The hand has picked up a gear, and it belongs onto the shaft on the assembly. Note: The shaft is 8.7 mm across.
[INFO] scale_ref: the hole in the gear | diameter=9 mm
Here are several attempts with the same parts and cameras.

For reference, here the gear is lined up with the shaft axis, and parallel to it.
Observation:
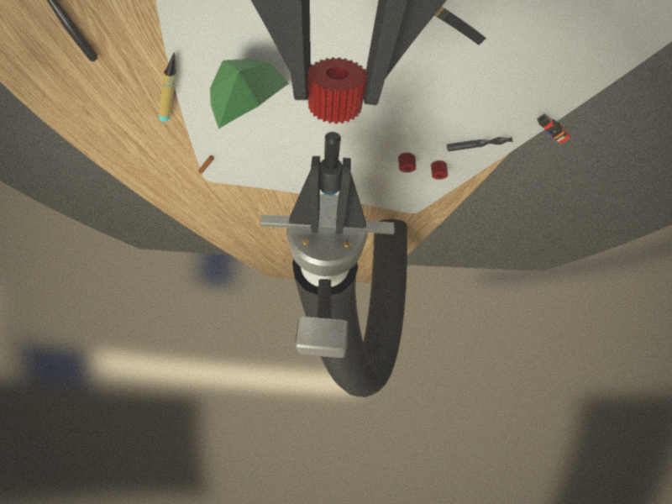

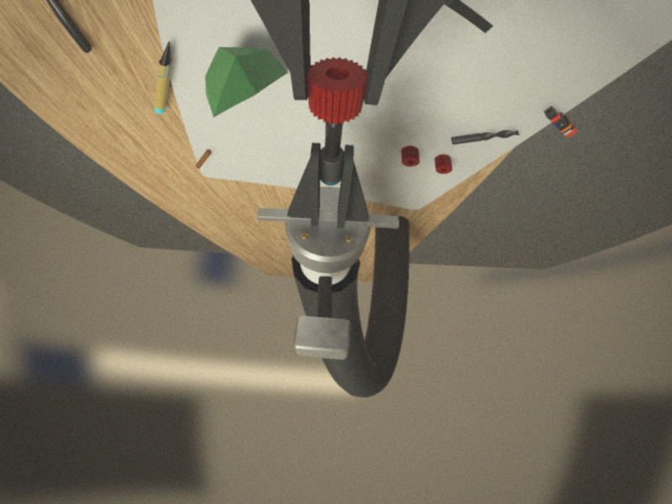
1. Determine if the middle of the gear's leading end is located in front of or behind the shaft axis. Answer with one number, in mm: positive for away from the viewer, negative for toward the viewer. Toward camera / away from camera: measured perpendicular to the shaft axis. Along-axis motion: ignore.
0.1
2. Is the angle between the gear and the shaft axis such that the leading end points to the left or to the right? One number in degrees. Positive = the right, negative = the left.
0
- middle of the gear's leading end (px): (335, 104)
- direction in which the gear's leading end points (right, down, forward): [-0.05, 0.22, 0.97]

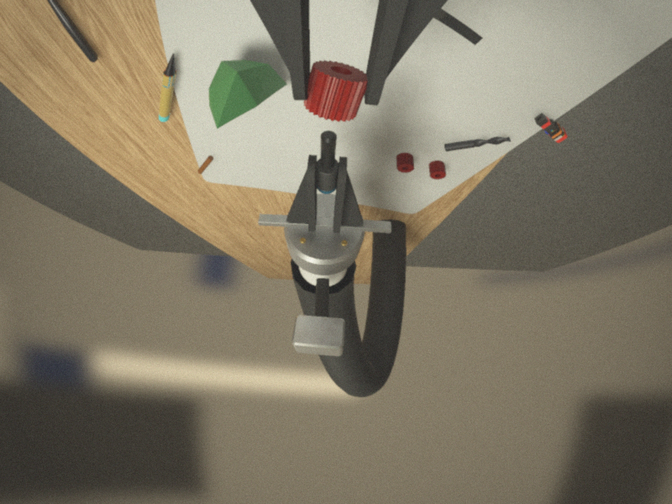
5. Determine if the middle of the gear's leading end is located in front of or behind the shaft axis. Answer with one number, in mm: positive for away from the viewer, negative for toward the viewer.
-4.1
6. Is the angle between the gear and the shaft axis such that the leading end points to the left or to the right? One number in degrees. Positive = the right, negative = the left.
-12
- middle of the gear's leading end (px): (330, 107)
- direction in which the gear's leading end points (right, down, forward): [-0.25, 0.51, 0.82]

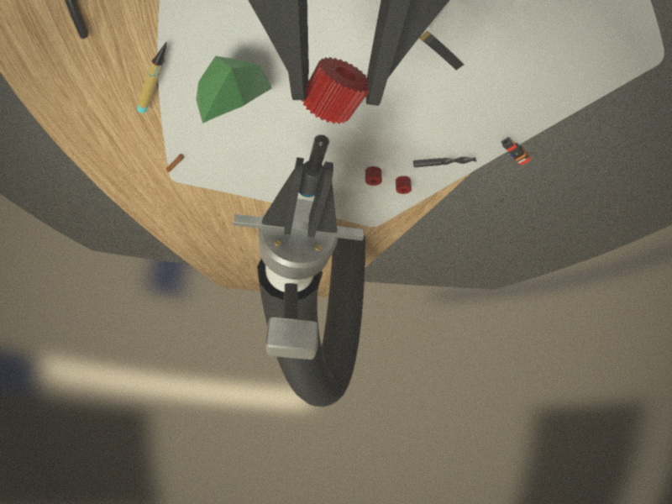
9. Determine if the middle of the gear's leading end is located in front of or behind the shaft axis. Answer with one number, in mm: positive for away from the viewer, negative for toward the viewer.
-7.4
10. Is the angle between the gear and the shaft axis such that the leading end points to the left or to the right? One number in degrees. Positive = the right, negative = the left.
-12
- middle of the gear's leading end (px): (326, 105)
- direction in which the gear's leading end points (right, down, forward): [-0.44, 0.33, 0.84]

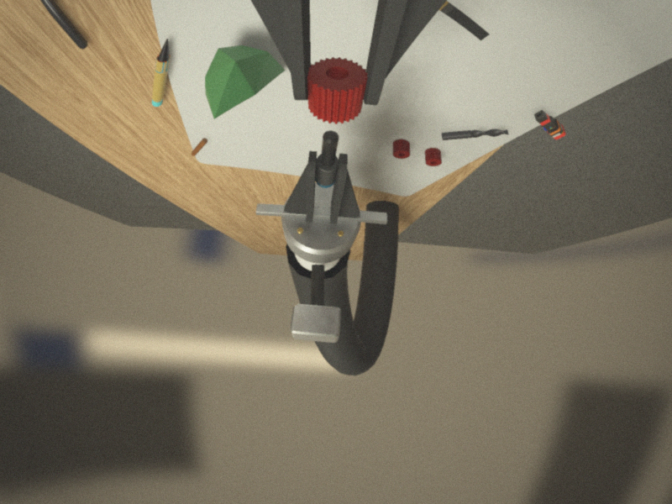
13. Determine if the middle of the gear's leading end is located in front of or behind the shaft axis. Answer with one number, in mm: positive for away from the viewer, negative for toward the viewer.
1.5
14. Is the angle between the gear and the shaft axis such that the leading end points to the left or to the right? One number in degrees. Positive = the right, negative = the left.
3
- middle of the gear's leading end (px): (335, 104)
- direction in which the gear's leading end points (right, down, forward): [-0.05, 0.24, 0.97]
